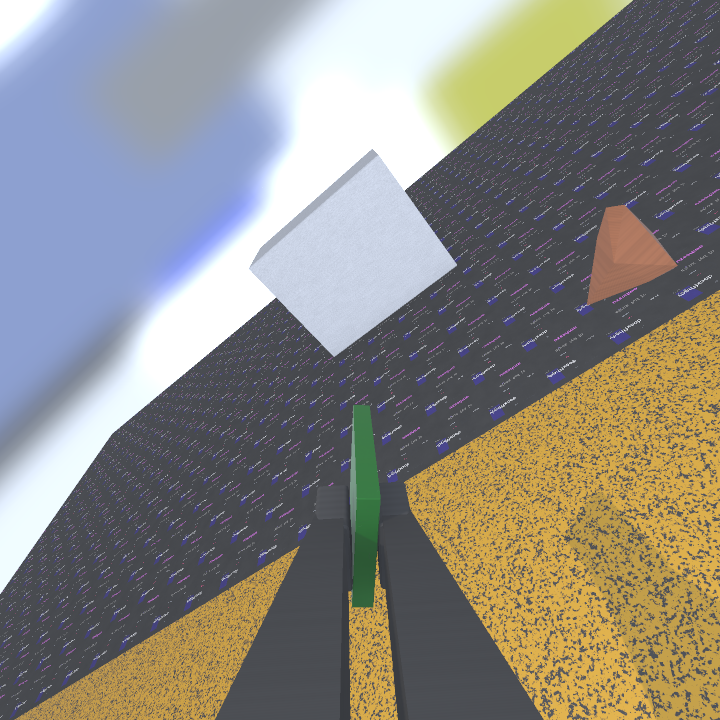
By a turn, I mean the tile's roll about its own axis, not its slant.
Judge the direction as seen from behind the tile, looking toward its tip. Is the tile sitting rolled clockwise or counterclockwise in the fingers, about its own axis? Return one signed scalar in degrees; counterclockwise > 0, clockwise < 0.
-5

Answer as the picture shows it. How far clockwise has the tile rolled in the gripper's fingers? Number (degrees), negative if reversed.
5

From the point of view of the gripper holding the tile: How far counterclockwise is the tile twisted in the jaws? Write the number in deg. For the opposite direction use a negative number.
-5
